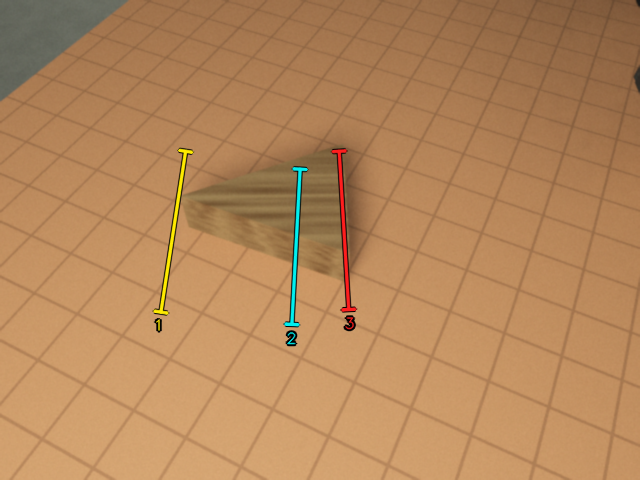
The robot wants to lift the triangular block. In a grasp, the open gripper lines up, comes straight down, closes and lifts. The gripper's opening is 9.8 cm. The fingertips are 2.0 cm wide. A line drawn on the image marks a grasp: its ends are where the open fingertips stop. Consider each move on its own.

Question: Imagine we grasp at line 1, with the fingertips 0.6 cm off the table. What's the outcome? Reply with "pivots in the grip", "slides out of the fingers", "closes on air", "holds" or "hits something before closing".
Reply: holds

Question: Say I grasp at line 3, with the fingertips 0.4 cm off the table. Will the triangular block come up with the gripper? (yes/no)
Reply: yes
